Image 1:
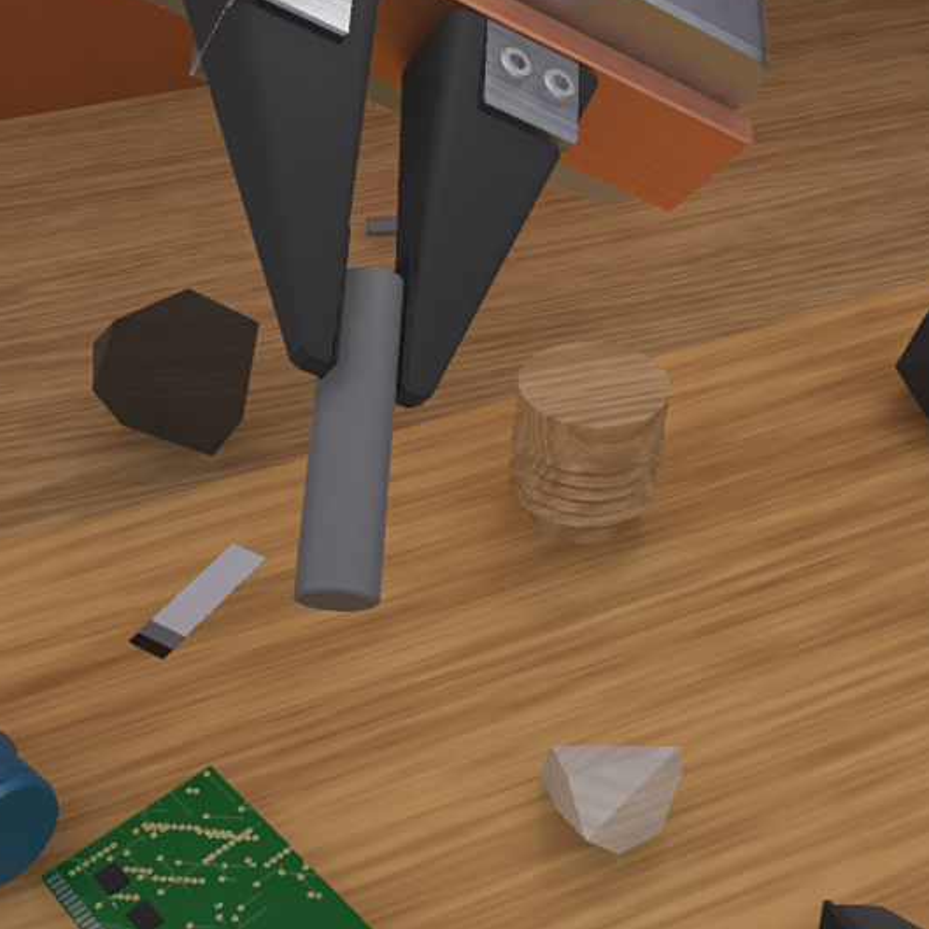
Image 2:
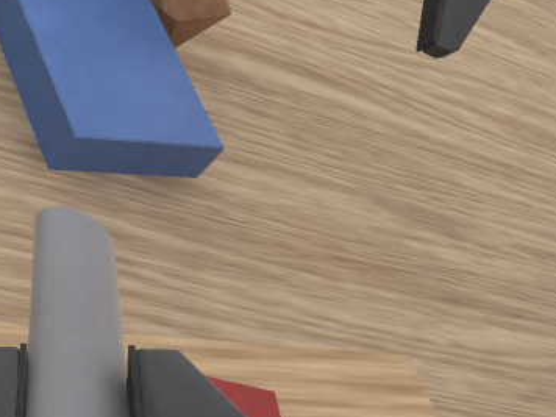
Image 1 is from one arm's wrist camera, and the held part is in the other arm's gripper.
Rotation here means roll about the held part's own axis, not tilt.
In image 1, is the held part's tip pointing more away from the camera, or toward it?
Toward
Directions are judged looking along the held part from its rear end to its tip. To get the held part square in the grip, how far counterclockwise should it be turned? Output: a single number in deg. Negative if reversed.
32
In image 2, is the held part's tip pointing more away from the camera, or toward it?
Away
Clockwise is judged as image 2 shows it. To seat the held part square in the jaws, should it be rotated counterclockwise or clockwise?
Counterclockwise
